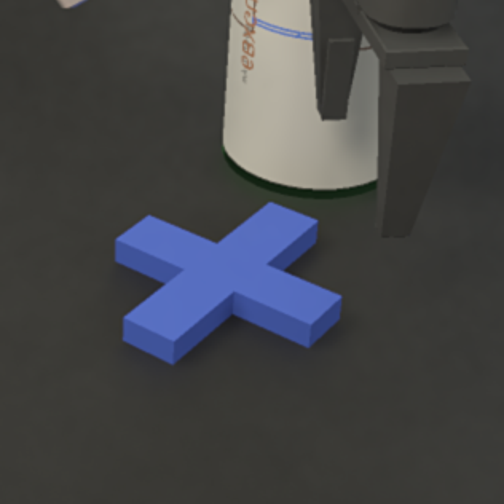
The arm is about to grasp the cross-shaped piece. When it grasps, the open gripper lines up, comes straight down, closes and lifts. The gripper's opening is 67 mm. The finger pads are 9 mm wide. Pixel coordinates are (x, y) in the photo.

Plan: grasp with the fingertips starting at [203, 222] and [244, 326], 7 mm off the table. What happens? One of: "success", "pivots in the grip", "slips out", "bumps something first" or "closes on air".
success
